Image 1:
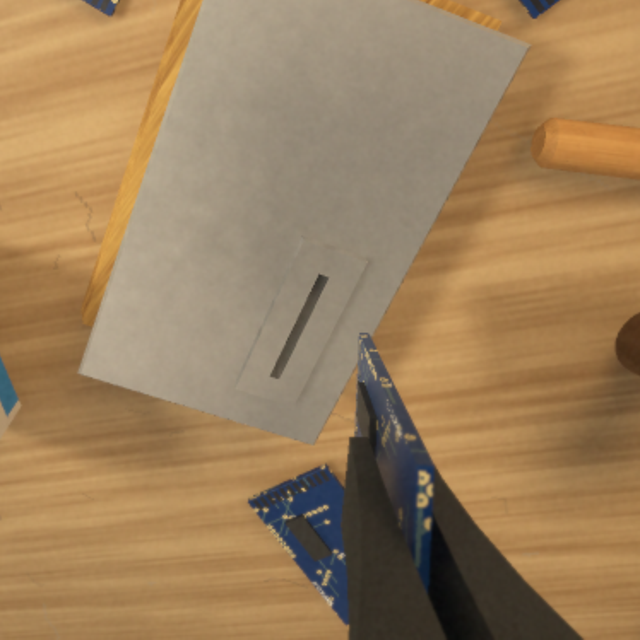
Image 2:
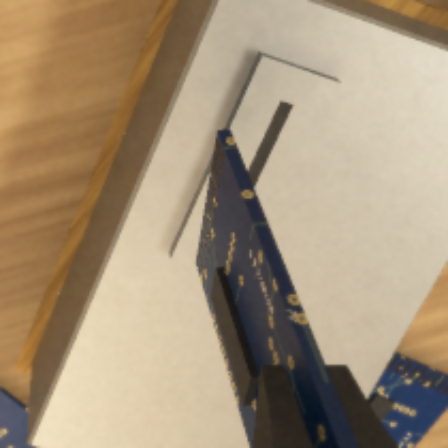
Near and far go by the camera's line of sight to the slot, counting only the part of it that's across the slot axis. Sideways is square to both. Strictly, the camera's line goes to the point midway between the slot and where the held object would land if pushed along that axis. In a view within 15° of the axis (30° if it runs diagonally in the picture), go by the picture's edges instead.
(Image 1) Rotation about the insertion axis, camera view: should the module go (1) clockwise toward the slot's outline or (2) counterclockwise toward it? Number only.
1
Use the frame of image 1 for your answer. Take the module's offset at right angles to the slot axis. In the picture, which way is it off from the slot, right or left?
right
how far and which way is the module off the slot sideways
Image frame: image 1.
7.7 mm right
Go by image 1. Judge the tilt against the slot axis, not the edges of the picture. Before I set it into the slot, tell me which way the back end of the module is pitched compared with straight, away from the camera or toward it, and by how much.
Toward the camera by 19°
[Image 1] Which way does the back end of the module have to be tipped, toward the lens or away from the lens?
Away from the lens
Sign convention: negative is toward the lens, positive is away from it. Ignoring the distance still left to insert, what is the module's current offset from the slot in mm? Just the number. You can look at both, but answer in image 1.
6.6
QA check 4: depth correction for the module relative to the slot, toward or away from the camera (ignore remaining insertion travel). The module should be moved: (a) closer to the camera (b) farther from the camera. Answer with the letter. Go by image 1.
a
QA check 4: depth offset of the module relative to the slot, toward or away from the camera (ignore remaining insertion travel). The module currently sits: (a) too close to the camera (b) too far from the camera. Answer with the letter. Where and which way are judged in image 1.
b
